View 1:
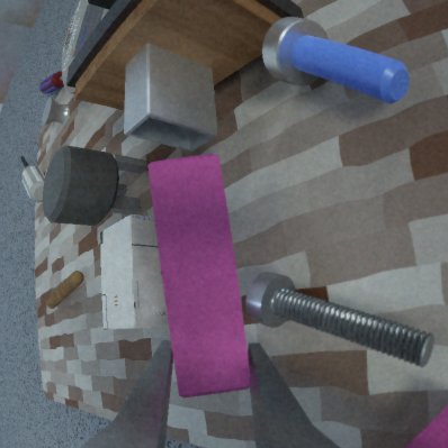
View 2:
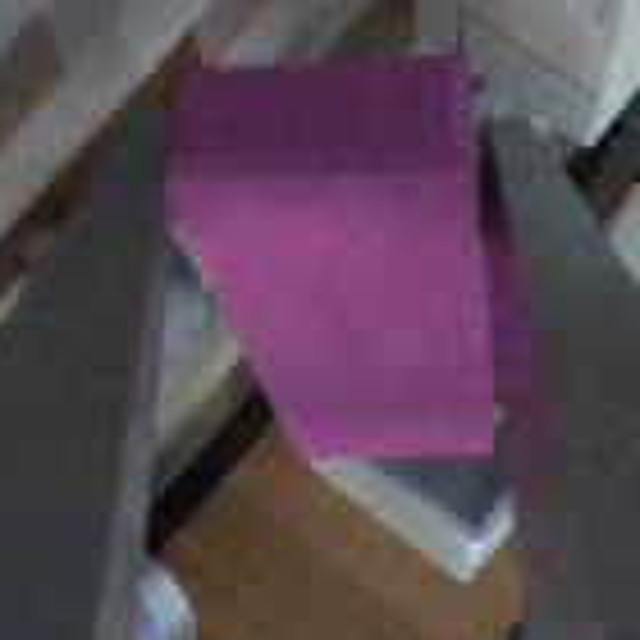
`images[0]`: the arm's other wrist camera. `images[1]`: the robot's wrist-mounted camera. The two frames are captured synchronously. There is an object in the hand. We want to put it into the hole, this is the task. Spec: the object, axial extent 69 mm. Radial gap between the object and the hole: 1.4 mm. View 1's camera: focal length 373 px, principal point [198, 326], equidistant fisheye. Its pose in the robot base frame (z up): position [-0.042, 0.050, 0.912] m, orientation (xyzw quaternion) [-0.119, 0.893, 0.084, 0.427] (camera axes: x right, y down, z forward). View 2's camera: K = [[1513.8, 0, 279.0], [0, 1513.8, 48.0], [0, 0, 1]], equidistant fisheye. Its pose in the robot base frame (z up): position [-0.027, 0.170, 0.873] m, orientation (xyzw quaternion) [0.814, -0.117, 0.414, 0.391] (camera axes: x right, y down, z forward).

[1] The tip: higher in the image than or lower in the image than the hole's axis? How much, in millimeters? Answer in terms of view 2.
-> 1.7 mm lower

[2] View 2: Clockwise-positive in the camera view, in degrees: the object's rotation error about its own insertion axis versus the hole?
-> -39°

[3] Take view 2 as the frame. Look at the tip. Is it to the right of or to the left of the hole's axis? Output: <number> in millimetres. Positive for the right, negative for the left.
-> -3.3

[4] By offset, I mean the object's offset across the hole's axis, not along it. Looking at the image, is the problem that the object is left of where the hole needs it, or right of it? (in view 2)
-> It's left of it.

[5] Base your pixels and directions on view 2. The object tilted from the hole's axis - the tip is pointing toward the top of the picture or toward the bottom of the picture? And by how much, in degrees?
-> 3° down

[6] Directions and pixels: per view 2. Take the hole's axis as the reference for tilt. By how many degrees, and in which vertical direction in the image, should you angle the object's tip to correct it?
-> 3° up
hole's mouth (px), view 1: [171, 134]
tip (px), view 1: [183, 161]
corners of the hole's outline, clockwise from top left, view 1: [129, 133], [149, 117], [212, 136], [190, 149]
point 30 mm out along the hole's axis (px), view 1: [175, 223]
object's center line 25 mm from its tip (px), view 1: [194, 240]
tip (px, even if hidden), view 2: [397, 421]
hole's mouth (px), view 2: [425, 428]
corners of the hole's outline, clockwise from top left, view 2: [376, 330], [538, 451], [476, 529], [313, 405]
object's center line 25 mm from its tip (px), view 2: [375, 341]
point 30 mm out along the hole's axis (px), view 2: [433, 352]
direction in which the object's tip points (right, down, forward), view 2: [0.15, 0.52, 0.84]
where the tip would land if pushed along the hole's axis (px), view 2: [396, 444]
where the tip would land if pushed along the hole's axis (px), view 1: [181, 131]

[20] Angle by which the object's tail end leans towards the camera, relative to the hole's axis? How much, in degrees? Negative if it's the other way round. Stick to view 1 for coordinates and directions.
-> -3
